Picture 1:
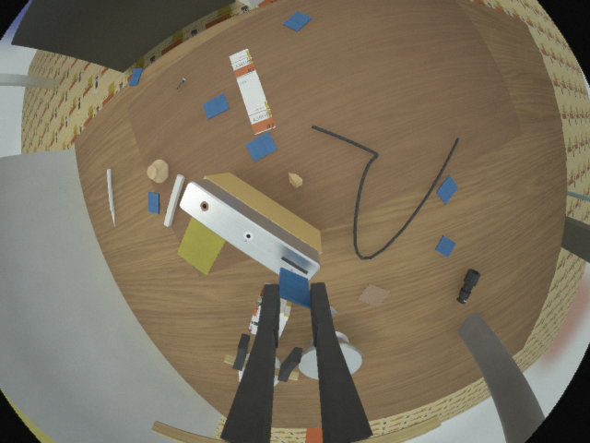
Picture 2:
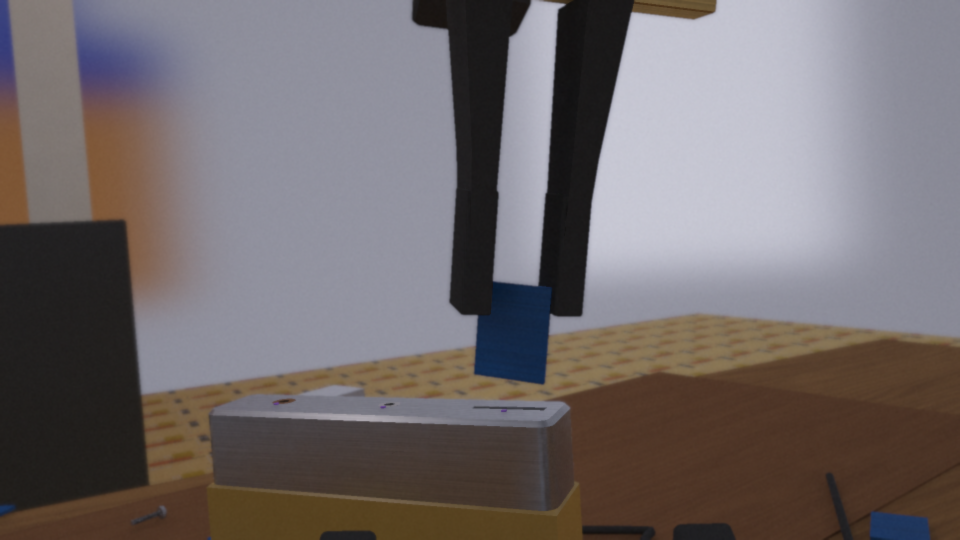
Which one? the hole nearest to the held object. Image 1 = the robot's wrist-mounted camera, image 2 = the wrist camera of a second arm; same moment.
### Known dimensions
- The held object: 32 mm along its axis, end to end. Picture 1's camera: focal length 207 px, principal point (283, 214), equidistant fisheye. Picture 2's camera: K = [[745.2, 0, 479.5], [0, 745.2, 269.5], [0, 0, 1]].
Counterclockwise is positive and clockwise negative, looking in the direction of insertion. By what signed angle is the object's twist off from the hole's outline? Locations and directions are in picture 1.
+4°
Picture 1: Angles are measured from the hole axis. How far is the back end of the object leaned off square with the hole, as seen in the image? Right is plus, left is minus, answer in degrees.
7°
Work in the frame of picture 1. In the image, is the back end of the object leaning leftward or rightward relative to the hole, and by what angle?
Rightward, 7°
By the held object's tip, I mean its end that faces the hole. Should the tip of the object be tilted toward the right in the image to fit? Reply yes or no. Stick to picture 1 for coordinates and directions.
yes
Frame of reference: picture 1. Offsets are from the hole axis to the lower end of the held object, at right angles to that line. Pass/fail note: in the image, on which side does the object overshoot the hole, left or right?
Right
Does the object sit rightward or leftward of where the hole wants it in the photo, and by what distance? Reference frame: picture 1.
Rightward, 0.6 mm
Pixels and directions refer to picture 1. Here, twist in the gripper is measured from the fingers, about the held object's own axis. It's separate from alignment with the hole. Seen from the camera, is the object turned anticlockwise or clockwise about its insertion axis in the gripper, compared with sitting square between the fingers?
Clockwise
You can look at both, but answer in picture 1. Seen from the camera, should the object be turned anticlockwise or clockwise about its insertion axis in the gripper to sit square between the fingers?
Anticlockwise
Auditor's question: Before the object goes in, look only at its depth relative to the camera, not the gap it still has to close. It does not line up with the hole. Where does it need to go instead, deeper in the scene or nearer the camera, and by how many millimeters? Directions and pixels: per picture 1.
Nearer the camera, 1.6 mm
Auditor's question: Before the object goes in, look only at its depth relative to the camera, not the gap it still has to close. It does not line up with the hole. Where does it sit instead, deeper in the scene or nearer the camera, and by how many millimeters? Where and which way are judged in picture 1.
Deeper in the scene, 1.6 mm
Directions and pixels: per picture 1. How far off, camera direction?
1.6 mm too far from the camera.
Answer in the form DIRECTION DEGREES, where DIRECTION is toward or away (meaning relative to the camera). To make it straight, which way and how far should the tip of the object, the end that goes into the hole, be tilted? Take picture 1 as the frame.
away 5
